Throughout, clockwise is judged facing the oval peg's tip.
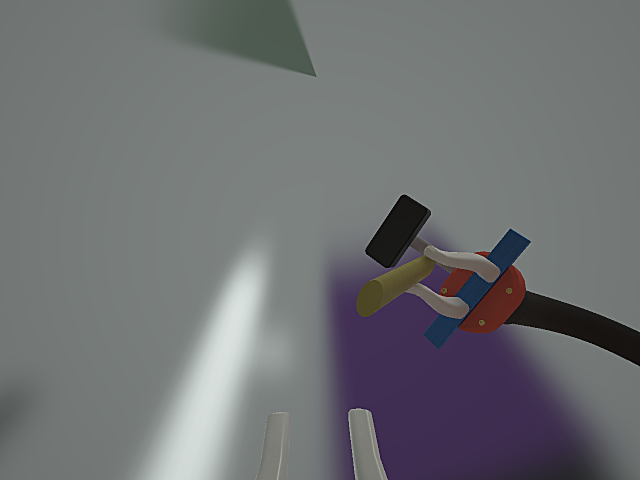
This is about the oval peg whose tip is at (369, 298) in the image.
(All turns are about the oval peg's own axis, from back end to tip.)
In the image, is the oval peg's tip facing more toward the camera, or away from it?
toward
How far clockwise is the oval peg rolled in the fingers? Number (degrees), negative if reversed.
-9
